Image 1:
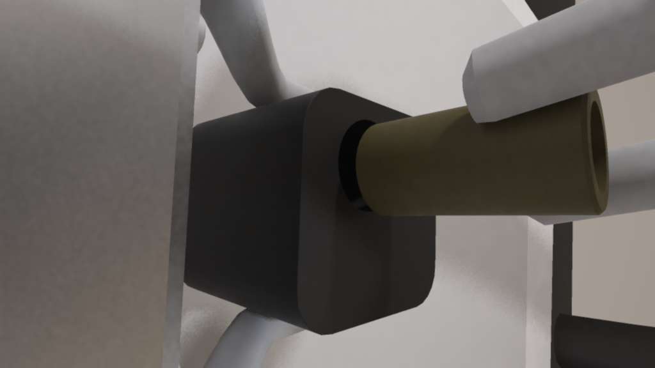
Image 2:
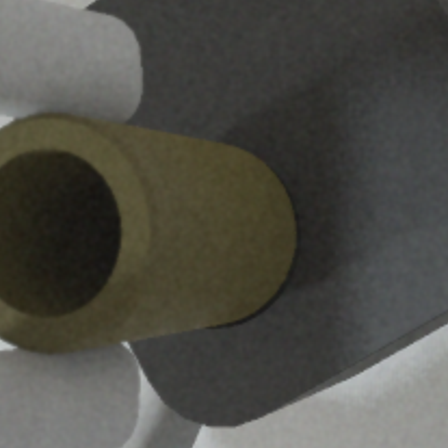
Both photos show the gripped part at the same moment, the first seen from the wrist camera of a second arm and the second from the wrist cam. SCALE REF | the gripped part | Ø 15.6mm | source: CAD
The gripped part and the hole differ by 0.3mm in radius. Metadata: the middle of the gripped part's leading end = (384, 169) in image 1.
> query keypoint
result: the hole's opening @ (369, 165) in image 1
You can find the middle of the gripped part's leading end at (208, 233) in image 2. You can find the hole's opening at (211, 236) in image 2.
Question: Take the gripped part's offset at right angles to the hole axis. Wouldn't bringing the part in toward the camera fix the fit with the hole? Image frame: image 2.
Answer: No

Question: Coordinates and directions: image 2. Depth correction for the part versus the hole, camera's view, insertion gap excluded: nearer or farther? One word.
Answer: farther

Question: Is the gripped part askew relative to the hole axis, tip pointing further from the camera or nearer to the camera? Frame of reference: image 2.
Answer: nearer

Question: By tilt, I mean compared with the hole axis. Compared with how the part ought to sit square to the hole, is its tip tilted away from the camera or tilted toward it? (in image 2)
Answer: Toward it
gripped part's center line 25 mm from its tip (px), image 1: (552, 152)
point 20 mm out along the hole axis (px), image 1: (483, 157)
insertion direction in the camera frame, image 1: [-0.73, 0.02, 0.69]
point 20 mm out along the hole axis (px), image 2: (126, 233)
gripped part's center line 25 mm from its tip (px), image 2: (77, 232)
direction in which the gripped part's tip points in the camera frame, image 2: [0.39, 0.05, 0.92]
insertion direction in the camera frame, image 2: [0.35, 0.06, 0.93]
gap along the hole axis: 3.6 mm
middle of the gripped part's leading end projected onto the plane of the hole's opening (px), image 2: (221, 233)
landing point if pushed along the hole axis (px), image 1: (368, 170)

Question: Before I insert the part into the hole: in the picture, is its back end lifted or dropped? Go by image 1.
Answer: Lifted

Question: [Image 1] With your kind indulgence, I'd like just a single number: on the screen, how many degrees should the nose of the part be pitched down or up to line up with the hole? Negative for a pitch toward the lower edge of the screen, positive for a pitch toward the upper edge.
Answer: +2°
